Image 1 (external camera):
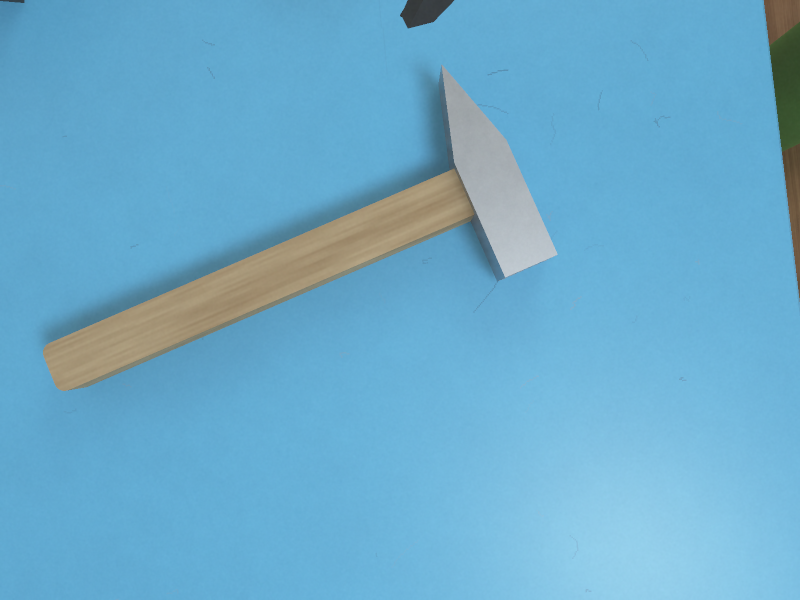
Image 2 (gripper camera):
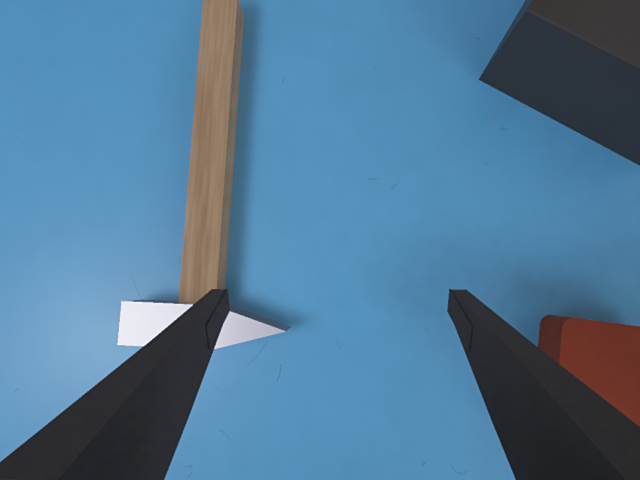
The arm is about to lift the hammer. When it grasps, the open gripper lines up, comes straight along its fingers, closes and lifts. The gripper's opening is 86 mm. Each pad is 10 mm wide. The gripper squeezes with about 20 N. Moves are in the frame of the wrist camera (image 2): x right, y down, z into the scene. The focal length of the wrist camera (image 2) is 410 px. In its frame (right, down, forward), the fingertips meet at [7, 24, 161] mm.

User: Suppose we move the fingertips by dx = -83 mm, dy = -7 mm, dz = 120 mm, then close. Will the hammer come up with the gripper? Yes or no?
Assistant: Yes

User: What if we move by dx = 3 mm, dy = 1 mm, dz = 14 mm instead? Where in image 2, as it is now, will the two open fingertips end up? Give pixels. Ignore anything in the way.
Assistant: [243, 296] and [444, 296]

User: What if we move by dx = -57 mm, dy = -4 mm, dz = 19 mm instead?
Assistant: [109, 285] and [303, 285]

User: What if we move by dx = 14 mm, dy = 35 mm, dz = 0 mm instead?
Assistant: [264, 388] and [483, 390]

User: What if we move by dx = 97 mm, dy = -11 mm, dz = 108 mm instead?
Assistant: [412, 259] and [545, 258]

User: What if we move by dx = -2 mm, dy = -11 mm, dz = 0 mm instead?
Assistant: [224, 271] and [443, 271]

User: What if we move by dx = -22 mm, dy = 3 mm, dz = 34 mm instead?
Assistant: [200, 296] and [379, 296]

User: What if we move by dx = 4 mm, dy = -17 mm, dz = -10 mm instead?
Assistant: [233, 259] and [467, 258]

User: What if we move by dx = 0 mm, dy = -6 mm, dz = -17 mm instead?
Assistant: [218, 288] and [463, 288]
